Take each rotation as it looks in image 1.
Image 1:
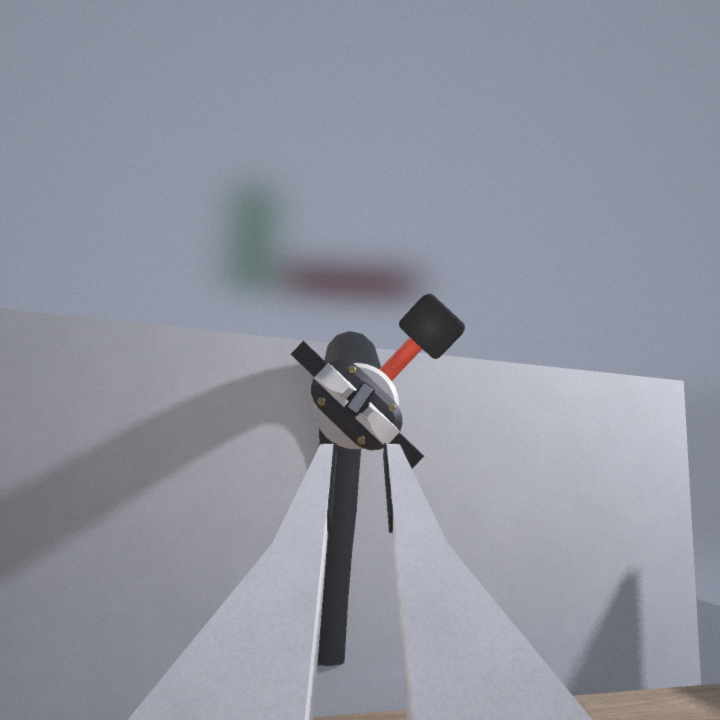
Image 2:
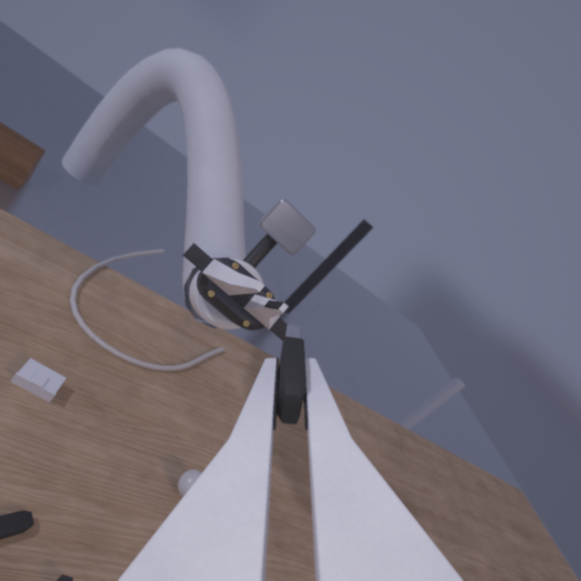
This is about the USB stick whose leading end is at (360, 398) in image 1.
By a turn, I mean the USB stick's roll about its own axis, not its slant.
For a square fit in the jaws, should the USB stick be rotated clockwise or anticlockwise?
Clockwise
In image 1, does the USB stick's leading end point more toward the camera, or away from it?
Toward
